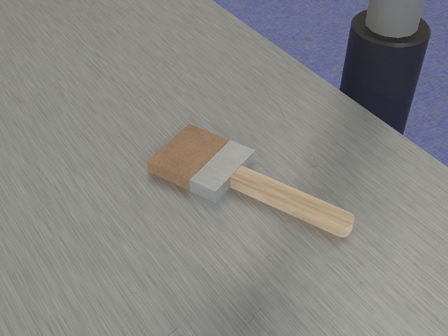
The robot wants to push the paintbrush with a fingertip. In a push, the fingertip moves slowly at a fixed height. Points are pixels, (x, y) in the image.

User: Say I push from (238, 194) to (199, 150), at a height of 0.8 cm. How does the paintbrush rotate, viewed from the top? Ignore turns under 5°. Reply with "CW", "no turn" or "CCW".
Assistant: CW
